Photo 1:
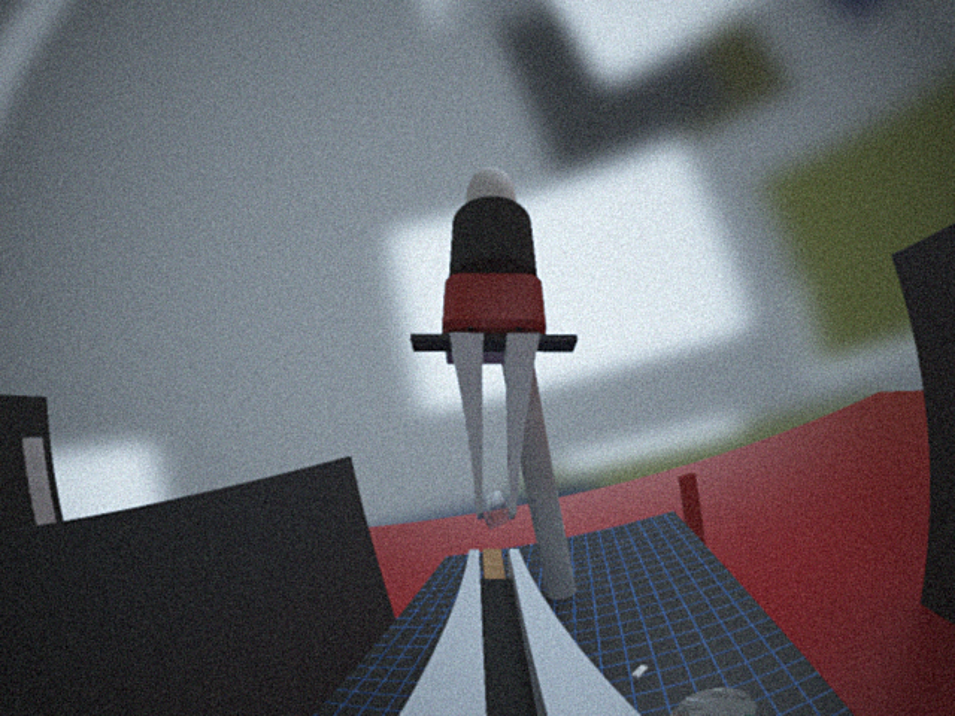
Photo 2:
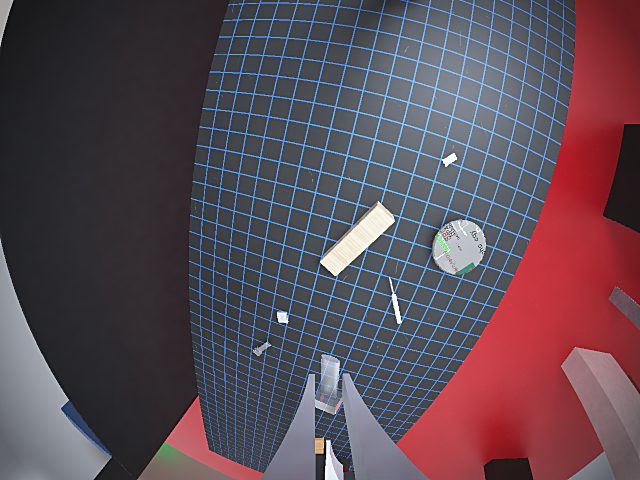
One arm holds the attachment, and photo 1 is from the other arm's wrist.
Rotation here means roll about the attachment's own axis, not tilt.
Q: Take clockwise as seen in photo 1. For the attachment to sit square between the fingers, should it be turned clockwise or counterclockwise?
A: clockwise

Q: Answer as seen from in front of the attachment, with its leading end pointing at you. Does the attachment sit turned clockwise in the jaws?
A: no
